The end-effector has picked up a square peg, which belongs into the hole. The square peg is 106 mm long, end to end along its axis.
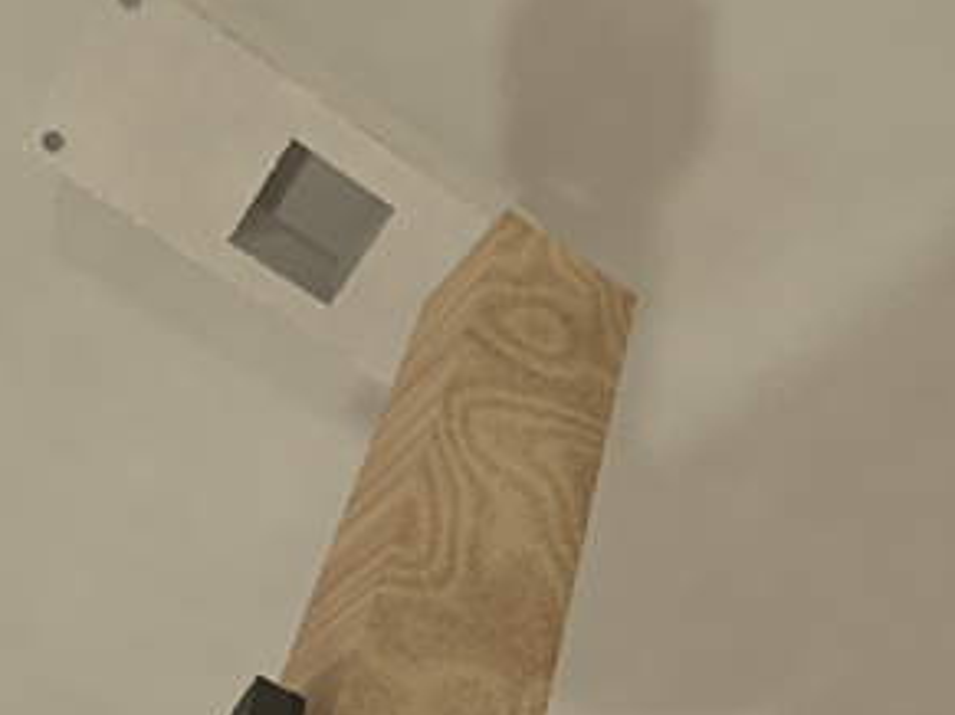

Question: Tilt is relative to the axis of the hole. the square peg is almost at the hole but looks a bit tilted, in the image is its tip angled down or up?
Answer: its tip is angled up.

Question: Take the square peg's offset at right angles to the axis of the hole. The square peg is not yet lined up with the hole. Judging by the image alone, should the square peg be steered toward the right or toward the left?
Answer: Toward the left

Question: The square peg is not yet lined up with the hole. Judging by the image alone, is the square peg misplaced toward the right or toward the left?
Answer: Toward the right

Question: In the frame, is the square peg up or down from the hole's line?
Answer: It's up from the line in the frame.

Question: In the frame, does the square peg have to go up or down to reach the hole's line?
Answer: It has to go down in the frame.

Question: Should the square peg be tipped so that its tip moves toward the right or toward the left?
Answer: Its tip should move toward the left.
